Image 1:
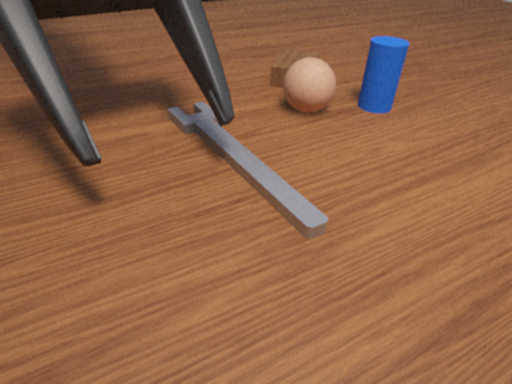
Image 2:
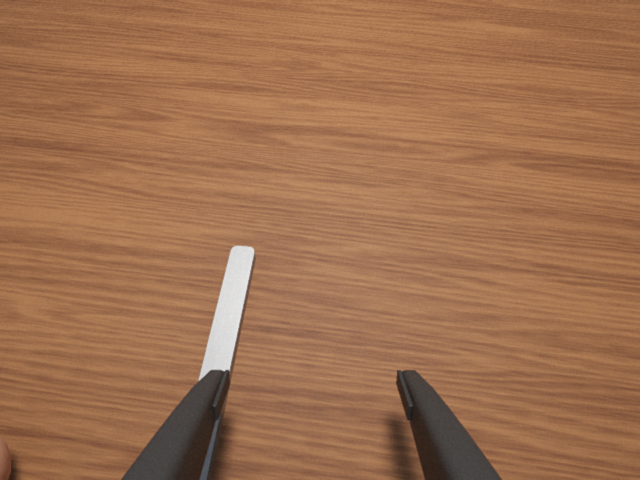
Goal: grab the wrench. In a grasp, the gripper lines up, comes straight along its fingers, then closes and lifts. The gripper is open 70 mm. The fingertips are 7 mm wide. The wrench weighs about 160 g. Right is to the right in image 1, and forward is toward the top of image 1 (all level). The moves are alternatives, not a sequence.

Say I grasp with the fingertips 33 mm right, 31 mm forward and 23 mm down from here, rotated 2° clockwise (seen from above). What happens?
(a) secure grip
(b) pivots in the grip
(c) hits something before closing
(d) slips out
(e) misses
a

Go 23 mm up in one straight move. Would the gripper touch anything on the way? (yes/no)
no

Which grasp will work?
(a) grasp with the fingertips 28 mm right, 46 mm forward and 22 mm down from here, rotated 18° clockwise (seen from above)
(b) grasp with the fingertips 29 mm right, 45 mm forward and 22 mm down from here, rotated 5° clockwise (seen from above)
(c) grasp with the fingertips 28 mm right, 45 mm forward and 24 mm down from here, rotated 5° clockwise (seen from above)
(c)

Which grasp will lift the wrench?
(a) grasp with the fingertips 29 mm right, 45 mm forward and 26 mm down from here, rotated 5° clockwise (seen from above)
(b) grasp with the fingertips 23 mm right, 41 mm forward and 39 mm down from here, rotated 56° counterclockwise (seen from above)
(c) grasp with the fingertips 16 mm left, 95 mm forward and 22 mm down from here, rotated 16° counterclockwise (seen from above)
(a)

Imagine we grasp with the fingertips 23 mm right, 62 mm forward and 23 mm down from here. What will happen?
It's held firmly, and lifts cleanly.

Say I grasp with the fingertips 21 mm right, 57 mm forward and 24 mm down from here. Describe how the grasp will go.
It's held firmly, and lifts cleanly.

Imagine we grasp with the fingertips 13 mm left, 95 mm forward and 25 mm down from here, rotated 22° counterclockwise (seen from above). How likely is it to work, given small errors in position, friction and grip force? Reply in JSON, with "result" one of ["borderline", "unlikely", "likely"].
{"result": "borderline"}

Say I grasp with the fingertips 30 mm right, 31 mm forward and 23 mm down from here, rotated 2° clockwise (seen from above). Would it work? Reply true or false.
true

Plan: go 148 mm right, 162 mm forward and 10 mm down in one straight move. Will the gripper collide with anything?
Yes.
